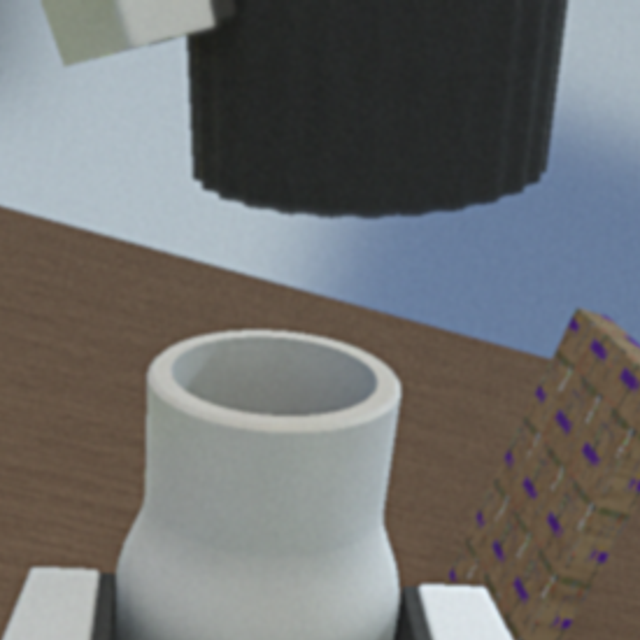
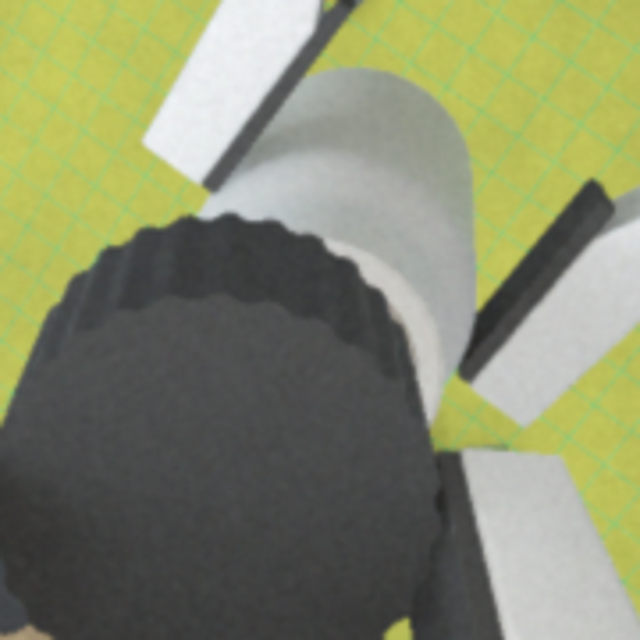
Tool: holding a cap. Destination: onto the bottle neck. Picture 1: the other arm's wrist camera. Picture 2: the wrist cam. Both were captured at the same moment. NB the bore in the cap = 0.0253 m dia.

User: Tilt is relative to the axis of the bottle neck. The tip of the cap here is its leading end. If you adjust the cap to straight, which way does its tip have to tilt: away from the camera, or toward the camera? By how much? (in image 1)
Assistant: Toward the camera, 3 degrees

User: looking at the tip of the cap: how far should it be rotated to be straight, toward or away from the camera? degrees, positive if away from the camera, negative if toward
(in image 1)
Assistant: -3°

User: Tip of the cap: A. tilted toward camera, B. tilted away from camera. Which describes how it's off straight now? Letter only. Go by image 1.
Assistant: B

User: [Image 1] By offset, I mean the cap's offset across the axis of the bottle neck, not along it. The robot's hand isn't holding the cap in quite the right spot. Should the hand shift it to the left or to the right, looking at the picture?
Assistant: It should shift it to the left.

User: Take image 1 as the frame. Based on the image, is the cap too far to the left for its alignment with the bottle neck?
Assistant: No

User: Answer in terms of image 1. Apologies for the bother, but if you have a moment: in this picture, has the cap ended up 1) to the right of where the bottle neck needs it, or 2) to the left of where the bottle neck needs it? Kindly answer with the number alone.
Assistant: 1

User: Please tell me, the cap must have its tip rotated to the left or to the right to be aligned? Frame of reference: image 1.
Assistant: To the left.

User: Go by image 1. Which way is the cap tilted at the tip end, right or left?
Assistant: Right

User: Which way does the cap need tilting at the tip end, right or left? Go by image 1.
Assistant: Left
